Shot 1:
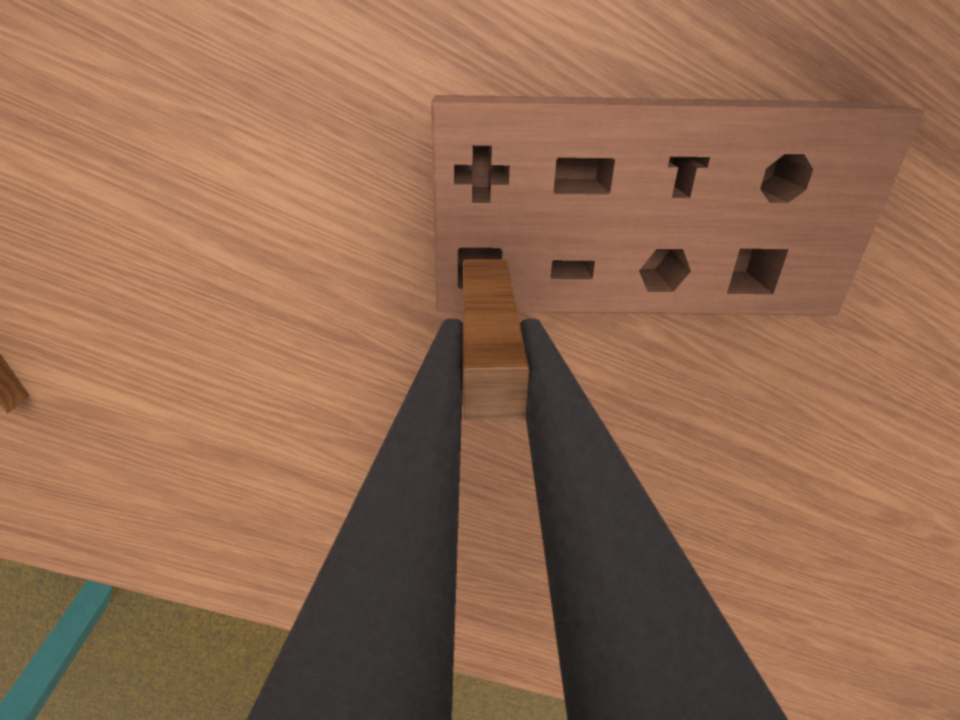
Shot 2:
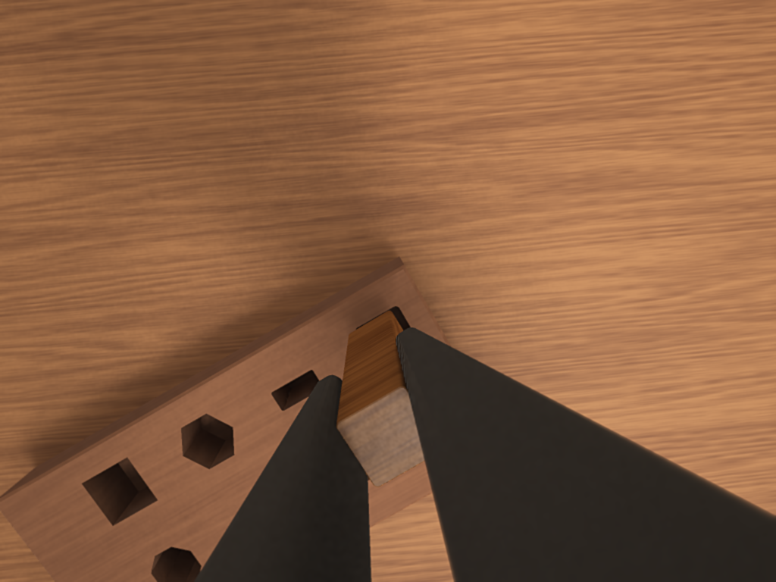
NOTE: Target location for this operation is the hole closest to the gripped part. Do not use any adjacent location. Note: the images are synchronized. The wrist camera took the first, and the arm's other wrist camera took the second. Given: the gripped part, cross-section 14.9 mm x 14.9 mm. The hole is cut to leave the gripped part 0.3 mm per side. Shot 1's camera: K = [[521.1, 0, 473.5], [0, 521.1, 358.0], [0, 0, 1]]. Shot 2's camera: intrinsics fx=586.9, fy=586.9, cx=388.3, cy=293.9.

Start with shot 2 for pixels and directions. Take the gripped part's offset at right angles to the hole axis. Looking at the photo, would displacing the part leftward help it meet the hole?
No
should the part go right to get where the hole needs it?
yes
